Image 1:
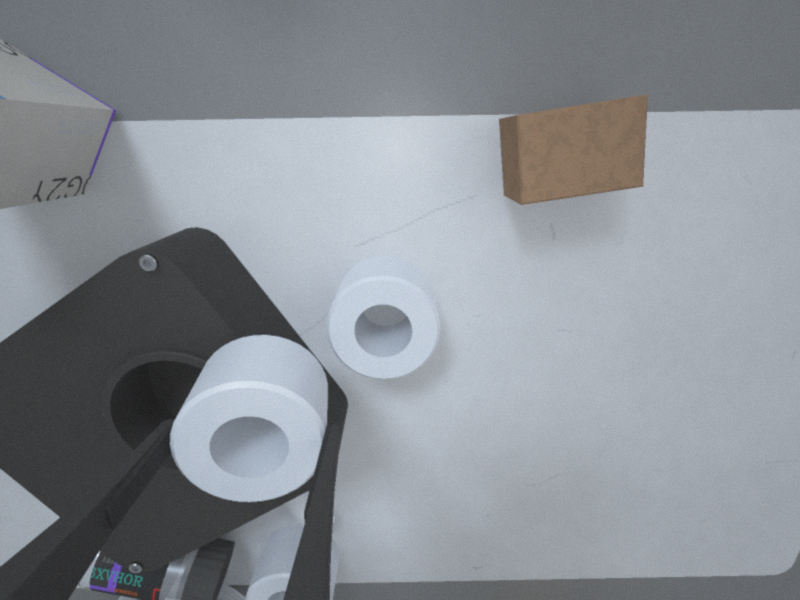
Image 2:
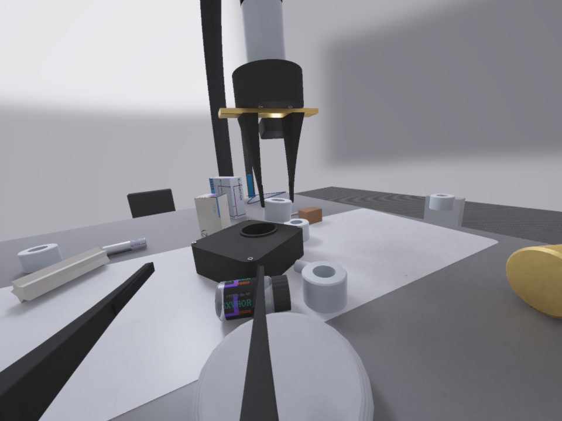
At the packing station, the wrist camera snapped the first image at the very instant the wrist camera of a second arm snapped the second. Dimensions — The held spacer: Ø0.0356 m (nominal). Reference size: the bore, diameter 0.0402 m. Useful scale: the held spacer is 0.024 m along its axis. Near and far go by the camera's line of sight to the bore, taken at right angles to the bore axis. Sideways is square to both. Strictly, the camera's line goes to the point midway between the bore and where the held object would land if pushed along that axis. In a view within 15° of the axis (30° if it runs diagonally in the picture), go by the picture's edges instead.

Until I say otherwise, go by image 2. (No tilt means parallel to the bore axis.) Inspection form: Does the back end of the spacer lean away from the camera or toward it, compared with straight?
The back end leans 2° away from the camera.
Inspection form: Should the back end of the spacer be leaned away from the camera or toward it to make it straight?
The back end should be leaned 2° toward the camera.
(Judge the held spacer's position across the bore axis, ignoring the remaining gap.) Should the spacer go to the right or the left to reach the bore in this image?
The left
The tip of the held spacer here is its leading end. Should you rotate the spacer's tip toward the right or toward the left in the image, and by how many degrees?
Toward the right, 8°
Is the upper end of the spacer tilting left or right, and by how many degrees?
Right, 8 degrees
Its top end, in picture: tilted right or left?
right
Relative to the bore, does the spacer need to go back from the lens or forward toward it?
Forward toward the lens, 20.9 mm.
